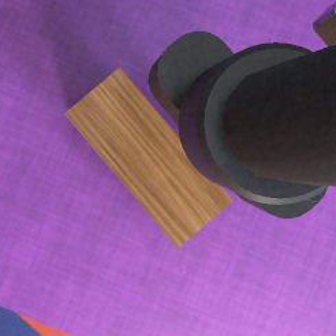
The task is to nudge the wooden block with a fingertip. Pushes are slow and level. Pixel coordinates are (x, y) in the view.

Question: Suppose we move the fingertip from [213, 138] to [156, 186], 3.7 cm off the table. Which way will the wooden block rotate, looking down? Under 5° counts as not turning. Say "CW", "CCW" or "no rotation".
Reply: CW
